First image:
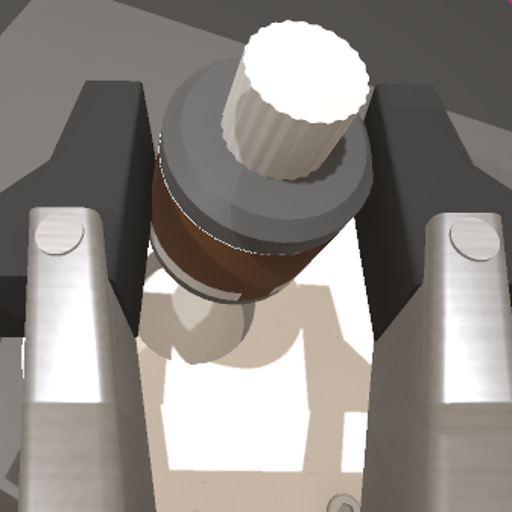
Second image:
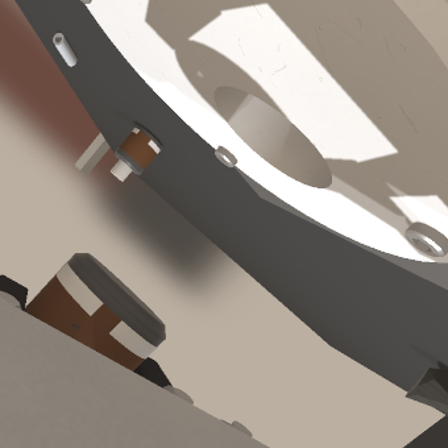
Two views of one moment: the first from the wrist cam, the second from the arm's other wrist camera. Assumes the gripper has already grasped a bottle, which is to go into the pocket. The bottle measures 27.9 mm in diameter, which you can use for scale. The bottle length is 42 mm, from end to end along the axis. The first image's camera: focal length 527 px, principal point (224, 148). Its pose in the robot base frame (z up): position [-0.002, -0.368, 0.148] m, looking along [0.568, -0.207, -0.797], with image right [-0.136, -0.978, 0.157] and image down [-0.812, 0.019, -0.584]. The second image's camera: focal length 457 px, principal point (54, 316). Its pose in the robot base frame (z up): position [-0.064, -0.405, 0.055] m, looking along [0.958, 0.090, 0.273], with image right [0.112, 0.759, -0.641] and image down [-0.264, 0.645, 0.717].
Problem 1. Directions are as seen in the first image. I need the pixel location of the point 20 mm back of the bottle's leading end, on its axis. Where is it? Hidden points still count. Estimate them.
(256, 169)
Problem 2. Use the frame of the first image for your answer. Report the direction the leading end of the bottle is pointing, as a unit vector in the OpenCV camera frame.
[-0.20, 0.52, 0.83]
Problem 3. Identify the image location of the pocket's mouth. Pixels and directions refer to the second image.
(270, 139)
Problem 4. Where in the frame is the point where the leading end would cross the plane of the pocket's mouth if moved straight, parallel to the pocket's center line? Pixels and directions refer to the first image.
(198, 309)
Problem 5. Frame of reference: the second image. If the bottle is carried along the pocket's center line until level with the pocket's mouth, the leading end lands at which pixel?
(271, 133)
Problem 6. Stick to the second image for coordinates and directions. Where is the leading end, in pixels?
(126, 288)
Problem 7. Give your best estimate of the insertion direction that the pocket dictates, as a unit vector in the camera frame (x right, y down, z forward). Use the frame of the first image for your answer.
[-0.16, 0.58, 0.80]
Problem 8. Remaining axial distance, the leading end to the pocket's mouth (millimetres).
42.4 mm
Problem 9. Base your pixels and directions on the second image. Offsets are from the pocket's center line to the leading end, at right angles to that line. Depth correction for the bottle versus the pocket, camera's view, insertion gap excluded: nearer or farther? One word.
farther
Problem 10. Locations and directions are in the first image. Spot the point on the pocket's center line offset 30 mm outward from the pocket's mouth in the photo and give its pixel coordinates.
(209, 242)
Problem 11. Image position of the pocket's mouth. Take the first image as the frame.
(192, 297)
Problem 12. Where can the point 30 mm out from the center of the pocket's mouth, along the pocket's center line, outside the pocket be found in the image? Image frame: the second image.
(167, 249)
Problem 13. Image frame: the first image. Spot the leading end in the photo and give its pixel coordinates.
(227, 226)
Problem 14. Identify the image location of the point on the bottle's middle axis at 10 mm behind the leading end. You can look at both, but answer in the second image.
(95, 320)
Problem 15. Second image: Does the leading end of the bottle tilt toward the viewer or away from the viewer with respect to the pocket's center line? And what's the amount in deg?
4.6 degrees away
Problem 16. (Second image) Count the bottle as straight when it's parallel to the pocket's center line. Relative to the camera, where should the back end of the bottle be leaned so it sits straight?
Away from the camera
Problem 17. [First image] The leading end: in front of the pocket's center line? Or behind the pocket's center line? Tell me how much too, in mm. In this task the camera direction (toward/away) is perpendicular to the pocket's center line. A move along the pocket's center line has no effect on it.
2.4 mm in front
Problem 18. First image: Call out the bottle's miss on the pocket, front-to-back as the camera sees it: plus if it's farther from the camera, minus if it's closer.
-2.4 mm
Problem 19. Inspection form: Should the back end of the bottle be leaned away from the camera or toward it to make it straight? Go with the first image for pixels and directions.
The back end should be leaned 3.3° away from the camera.
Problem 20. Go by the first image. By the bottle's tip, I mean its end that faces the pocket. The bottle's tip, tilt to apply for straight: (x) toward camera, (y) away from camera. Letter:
x
